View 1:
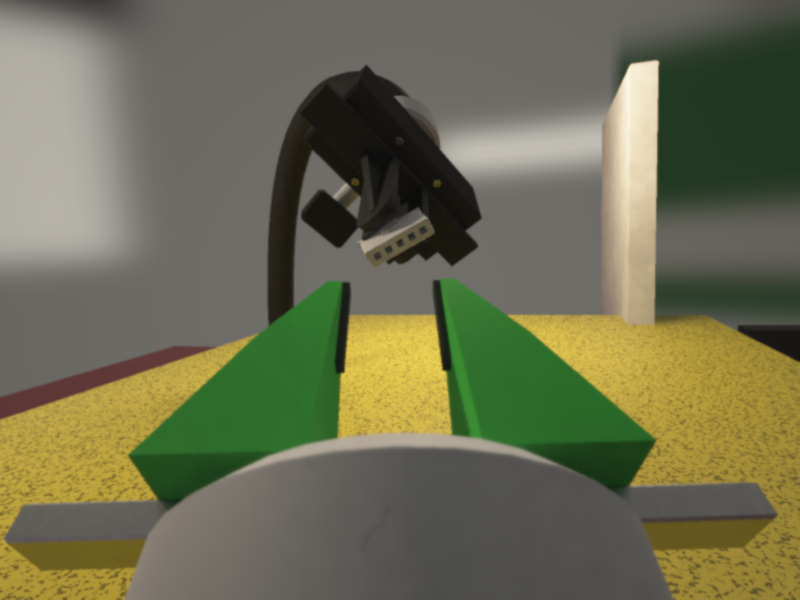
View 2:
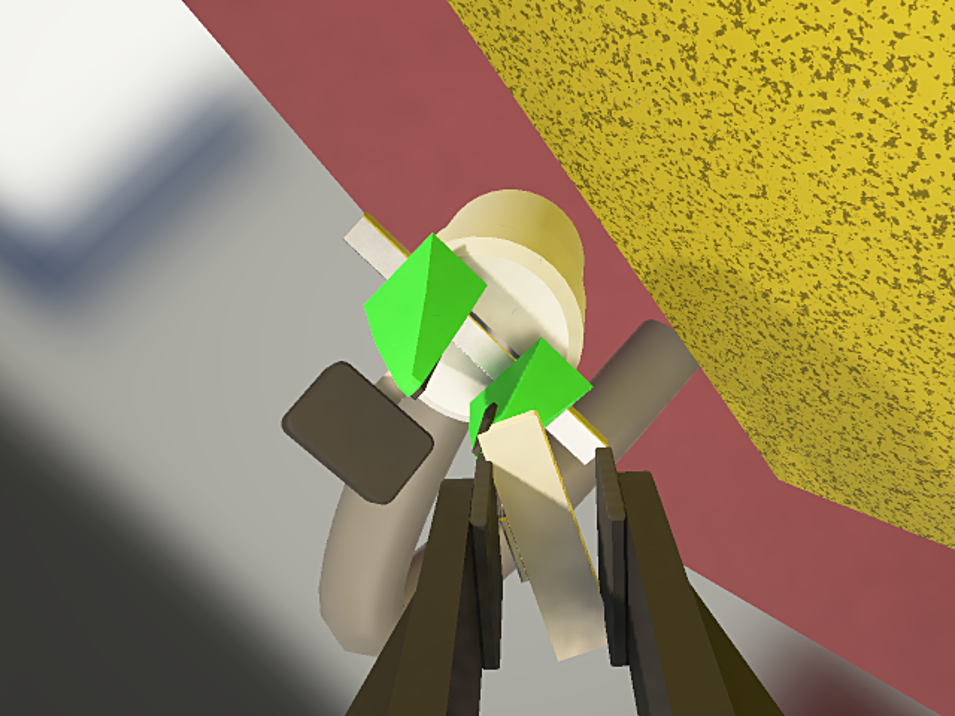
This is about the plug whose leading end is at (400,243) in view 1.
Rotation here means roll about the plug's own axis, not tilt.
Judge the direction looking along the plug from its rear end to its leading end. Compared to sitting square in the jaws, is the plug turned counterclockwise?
yes

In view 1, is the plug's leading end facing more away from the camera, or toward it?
toward
